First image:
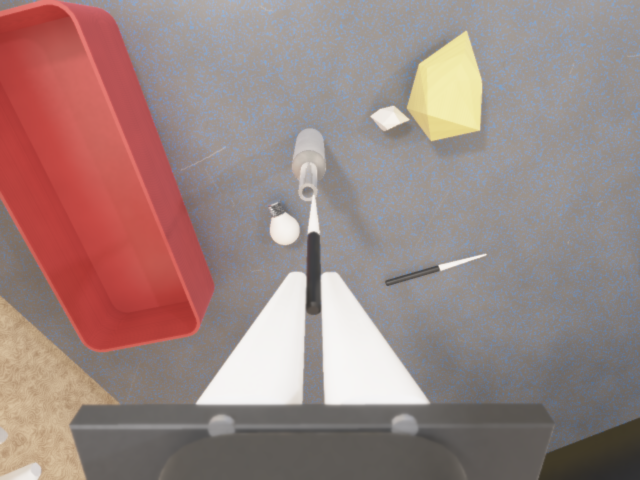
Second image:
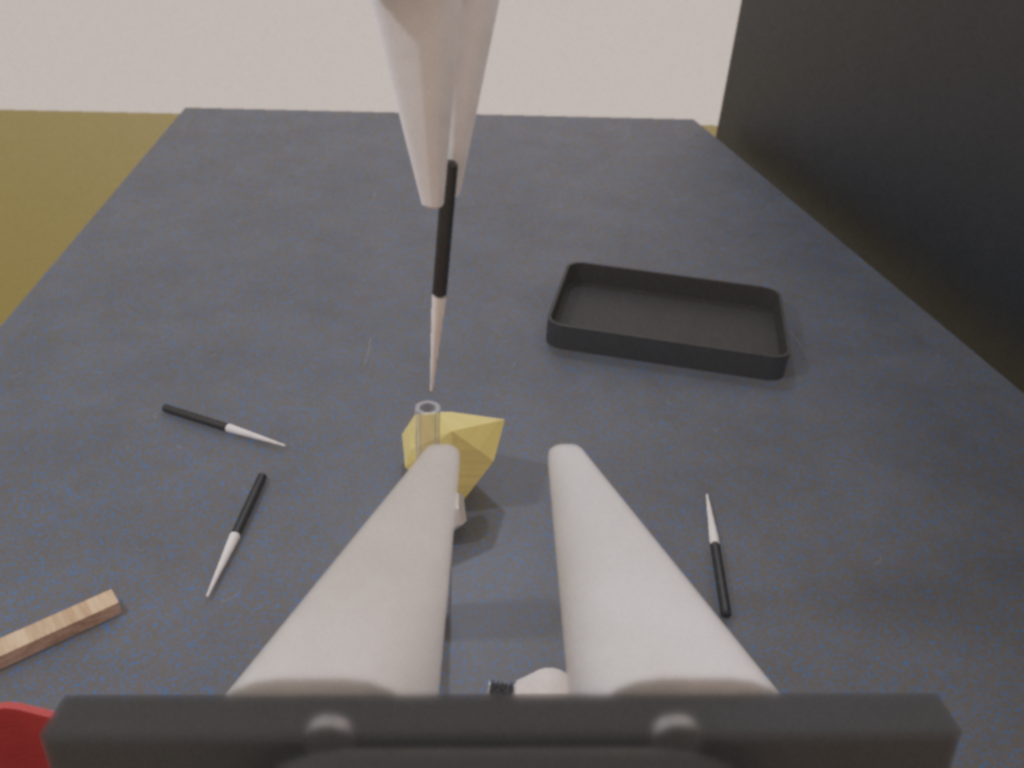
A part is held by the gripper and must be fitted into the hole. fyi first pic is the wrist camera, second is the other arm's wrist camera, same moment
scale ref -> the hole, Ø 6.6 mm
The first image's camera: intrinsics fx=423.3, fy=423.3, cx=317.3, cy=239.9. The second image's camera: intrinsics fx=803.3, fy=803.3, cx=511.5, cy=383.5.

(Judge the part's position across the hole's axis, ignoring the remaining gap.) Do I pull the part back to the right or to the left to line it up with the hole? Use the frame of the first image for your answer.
left
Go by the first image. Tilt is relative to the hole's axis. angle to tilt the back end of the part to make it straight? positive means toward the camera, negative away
+4°
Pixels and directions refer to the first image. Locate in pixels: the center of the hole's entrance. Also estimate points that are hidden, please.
(307, 192)
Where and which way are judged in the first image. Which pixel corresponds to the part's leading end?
(313, 196)
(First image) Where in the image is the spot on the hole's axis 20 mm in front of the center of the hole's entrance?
(307, 205)
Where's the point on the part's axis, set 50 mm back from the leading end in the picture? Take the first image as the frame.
(313, 242)
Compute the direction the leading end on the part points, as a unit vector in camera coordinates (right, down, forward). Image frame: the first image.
[-0.01, -0.49, 0.87]
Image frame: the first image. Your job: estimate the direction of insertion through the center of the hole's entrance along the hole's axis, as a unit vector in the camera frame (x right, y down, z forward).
[-0.01, -0.42, 0.91]
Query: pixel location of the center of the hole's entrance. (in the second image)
(427, 407)
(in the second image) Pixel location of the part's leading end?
(431, 390)
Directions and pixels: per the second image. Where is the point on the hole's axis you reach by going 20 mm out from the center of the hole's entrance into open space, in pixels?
(427, 365)
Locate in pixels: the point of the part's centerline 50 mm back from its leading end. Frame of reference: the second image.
(440, 280)
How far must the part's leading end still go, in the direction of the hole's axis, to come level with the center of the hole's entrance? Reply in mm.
7 mm
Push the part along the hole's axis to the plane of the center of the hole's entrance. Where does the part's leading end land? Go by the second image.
(431, 403)
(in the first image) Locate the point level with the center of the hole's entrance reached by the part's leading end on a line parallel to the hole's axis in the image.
(313, 192)
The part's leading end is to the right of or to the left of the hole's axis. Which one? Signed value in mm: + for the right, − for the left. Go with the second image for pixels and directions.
1
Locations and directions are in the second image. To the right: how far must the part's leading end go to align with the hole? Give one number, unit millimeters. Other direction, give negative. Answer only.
-1
